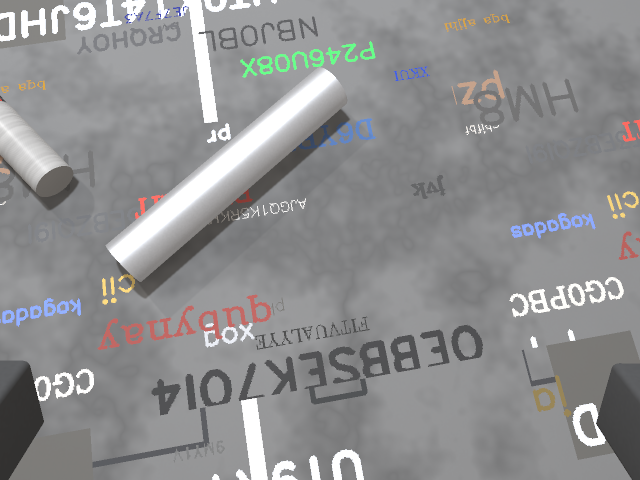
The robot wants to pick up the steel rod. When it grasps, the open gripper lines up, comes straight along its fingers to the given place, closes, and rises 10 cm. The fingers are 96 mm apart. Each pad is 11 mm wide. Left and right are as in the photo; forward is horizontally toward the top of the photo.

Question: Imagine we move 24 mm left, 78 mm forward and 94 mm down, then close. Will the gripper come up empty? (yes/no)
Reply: yes

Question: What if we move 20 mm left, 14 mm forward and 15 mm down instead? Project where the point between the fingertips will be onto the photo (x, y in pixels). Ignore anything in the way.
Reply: (221, 320)

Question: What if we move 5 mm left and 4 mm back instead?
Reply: (294, 420)

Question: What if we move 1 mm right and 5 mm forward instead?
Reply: (326, 361)

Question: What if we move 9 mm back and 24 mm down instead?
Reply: (320, 436)
